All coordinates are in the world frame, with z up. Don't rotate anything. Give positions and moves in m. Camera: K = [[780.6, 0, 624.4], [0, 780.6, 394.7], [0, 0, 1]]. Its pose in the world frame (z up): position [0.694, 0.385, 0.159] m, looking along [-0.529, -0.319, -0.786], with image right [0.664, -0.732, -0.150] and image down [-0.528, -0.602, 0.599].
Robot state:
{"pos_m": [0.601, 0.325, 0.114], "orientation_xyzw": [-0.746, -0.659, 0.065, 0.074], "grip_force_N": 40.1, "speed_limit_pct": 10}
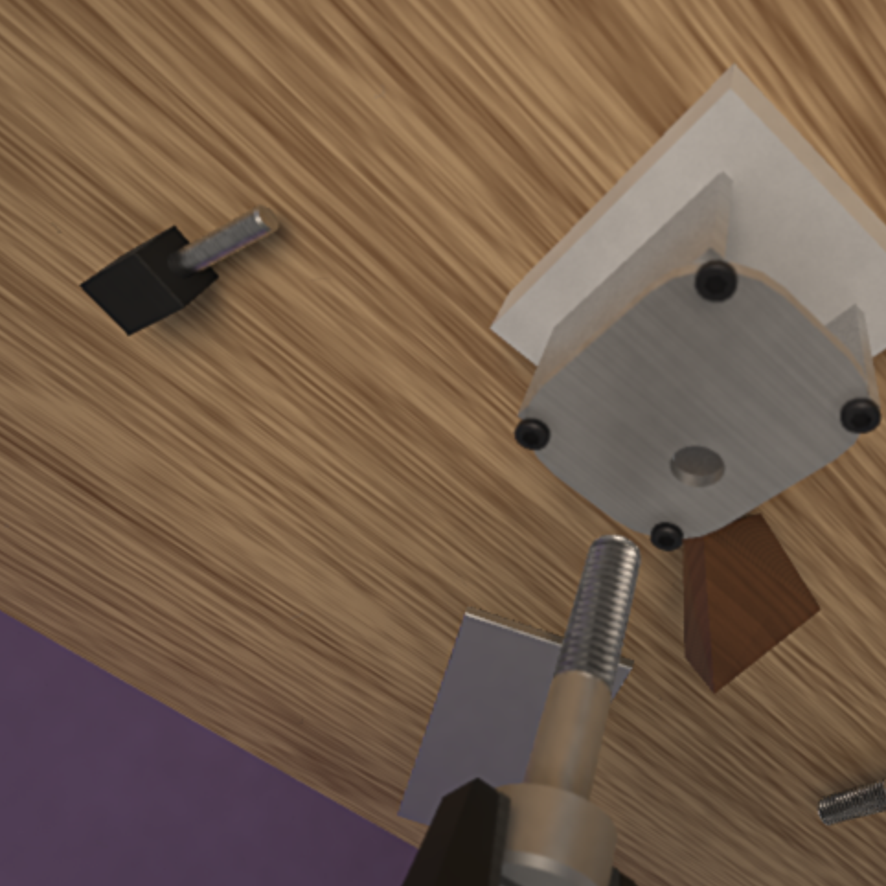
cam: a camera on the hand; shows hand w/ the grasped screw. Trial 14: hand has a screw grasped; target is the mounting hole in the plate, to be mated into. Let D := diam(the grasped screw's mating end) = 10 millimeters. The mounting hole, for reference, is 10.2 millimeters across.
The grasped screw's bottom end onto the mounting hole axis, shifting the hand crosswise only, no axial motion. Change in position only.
[0.019, -0.001, 0.000]
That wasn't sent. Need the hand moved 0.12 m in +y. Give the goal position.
[0.601, 0.445, 0.114]
